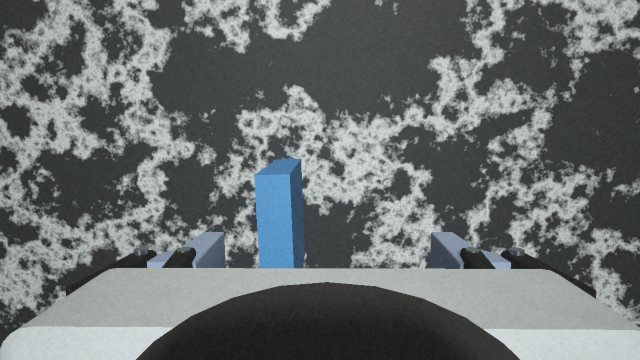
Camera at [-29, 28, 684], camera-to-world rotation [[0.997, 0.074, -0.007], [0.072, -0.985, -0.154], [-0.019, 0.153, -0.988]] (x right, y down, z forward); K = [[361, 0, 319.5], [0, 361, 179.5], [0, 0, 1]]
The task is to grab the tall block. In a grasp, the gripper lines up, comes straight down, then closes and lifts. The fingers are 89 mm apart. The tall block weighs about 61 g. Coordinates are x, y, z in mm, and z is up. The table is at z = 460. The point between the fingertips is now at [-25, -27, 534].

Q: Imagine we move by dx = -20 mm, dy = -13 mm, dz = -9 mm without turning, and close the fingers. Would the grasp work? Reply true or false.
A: true

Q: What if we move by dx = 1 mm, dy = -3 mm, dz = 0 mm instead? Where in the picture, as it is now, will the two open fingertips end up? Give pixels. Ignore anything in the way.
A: [227, 258] and [431, 258]

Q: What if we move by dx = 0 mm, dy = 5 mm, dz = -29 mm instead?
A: [241, 223] and [415, 223]
